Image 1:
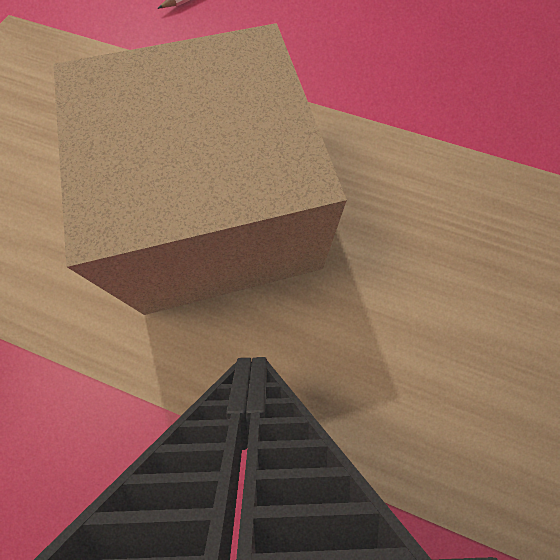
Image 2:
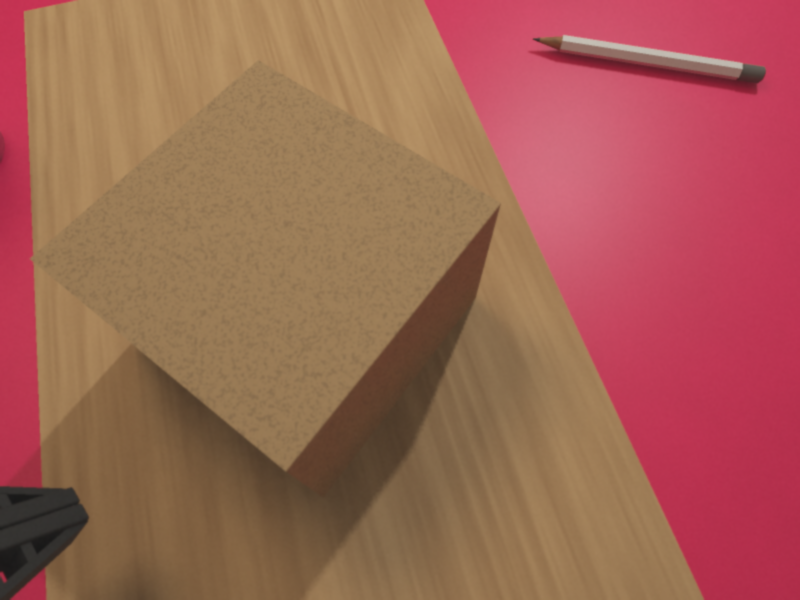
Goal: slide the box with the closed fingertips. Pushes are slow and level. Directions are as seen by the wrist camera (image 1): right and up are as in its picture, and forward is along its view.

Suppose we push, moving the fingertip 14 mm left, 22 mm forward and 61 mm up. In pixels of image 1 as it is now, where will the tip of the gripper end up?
(226, 229)

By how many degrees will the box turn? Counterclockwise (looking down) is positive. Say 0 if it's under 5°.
0
